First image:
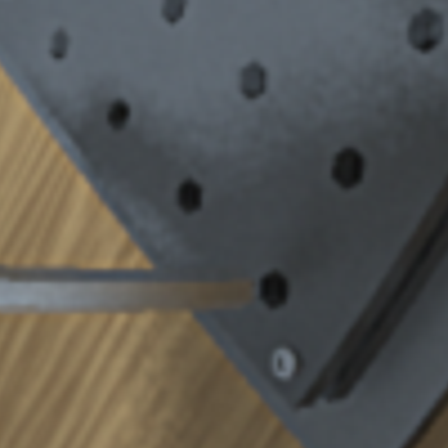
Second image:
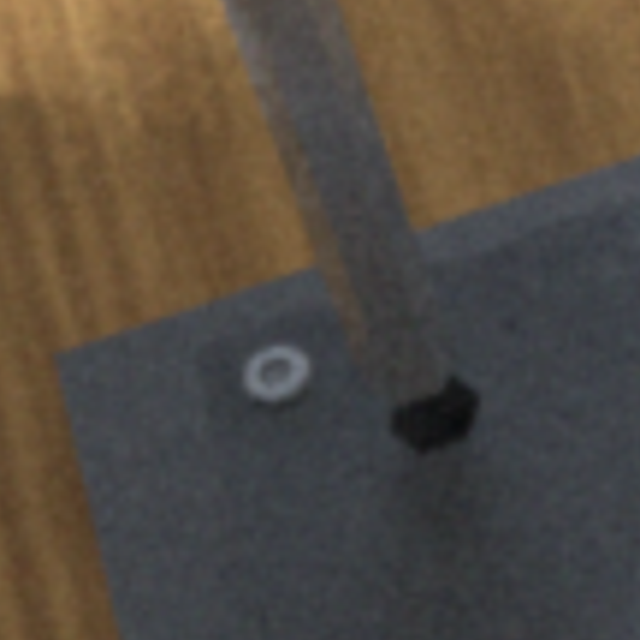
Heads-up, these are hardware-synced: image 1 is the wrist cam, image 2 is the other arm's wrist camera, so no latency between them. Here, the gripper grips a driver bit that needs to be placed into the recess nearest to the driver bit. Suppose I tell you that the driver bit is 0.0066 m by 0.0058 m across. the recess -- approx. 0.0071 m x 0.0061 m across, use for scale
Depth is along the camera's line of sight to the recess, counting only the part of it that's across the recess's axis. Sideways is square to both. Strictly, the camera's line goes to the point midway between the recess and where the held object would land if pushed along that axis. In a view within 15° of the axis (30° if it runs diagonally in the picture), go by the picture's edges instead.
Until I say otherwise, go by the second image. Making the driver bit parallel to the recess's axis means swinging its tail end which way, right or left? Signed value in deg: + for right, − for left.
-8
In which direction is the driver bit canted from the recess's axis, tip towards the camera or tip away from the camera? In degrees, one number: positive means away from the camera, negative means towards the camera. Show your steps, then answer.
If it were straight, the driver bit would be seen about 36° from end-on
It's seen about 39° from end-on
Its tail end leans 39 - 36 = 3° away from the camera, so its tip points towards the camera
Answer: -3
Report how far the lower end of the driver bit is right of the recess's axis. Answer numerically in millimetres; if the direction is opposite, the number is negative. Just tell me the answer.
+0.1
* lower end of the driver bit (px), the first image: (243, 287)
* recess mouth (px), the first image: (273, 289)
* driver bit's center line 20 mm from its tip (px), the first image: (129, 290)
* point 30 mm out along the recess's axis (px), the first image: (123, 299)
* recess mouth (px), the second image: (434, 412)
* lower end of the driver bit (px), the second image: (410, 372)
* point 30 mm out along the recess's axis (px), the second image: (293, 189)
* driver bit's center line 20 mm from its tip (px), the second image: (347, 192)
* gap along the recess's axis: 6.9 mm
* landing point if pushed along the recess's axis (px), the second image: (440, 419)
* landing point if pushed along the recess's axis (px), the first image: (275, 285)
